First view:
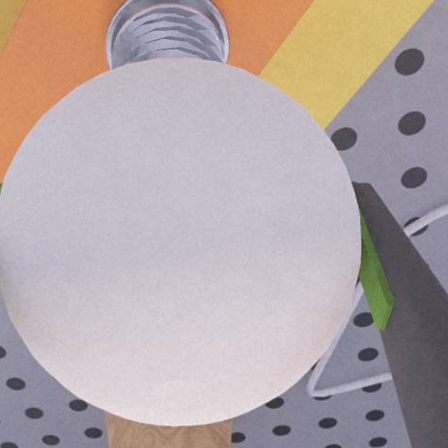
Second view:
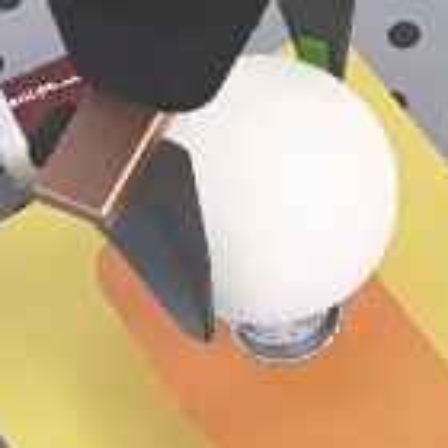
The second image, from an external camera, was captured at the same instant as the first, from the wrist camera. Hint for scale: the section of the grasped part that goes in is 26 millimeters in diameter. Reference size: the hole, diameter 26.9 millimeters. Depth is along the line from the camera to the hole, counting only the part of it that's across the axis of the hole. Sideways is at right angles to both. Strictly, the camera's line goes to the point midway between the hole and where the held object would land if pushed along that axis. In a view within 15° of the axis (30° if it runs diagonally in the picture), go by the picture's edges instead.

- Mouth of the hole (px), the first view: (167, 50)
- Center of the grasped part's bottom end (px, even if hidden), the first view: (167, 53)
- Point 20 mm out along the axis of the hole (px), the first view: (169, 87)
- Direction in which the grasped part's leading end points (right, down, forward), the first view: [0.00, -0.70, 0.71]
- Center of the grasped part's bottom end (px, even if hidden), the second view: (278, 298)
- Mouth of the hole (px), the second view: (285, 307)
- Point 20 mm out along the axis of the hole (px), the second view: (271, 270)
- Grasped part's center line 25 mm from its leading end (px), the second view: (272, 256)
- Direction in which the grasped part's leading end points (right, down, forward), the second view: [-0.12, 0.35, 0.93]
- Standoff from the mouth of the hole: 4 mm
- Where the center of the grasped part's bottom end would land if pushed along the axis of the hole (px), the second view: (281, 305)
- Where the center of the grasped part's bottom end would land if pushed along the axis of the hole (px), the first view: (167, 46)

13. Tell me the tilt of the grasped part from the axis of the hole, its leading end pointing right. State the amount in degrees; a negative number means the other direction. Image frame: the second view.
-5.4

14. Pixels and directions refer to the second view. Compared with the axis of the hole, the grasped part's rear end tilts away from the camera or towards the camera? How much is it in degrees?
5.1° towards

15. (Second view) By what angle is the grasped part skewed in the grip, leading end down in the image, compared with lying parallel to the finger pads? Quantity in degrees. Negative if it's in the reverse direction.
0.0

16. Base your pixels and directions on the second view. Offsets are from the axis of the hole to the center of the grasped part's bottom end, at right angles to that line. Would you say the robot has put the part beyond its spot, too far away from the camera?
Yes

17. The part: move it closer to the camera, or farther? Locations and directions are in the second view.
Closer

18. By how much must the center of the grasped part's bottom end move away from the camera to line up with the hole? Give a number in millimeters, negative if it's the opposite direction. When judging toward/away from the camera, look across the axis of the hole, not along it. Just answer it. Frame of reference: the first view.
1
